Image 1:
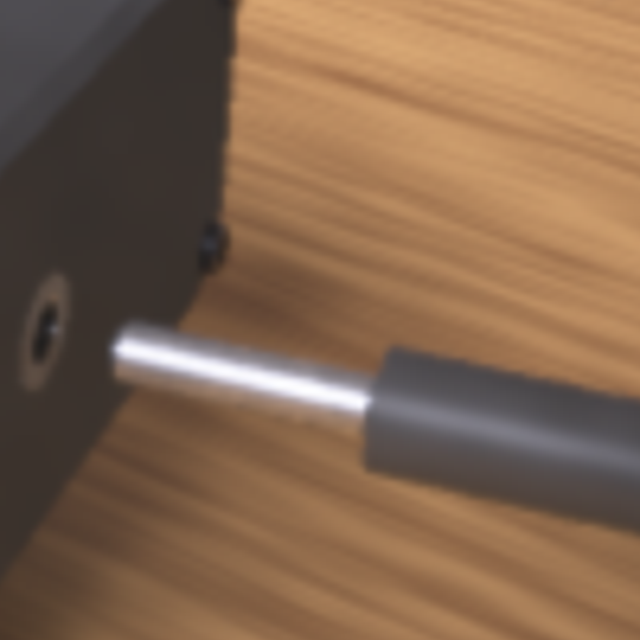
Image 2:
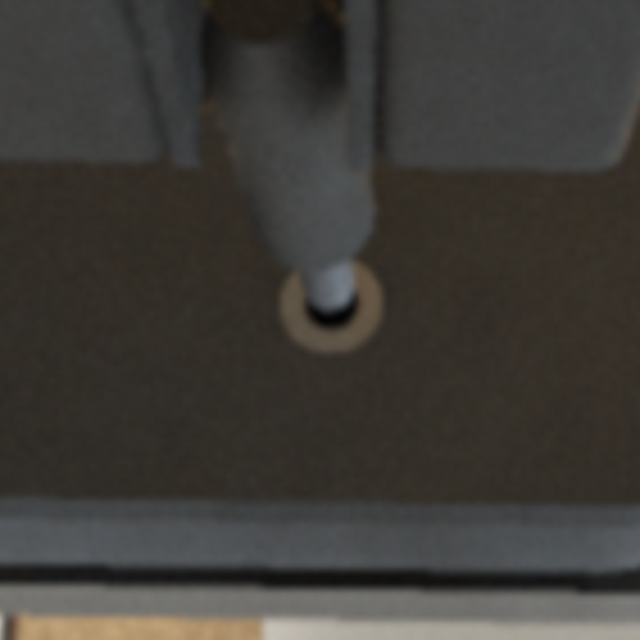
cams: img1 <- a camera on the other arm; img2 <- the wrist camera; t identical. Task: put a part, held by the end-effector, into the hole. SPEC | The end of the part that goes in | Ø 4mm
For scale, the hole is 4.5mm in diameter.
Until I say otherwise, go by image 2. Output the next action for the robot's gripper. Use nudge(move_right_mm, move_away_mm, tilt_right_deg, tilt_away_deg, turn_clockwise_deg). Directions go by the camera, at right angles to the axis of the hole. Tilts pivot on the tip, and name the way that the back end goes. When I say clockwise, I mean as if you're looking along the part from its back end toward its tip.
nudge(0.0, 0.0, 1, 0, 0)
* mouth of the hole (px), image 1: (44, 331)
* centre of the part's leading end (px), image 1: (117, 349)
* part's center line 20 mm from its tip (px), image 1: (410, 415)
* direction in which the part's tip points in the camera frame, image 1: [-0.94, -0.18, 0.29]
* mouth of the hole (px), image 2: (331, 304)
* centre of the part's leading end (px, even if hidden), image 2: (328, 285)
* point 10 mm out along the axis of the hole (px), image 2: (325, 268)
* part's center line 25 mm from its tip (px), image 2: (304, 179)
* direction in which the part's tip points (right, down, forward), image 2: [0.04, 0.25, 0.97]
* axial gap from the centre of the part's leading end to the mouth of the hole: 5.3 mm
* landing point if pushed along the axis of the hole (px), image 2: (331, 304)
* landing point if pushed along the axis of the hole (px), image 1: (44, 331)
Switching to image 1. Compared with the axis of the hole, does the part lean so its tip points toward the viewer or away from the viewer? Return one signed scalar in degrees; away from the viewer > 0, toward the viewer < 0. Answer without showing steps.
-1
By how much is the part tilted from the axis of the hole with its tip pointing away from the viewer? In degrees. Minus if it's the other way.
-1
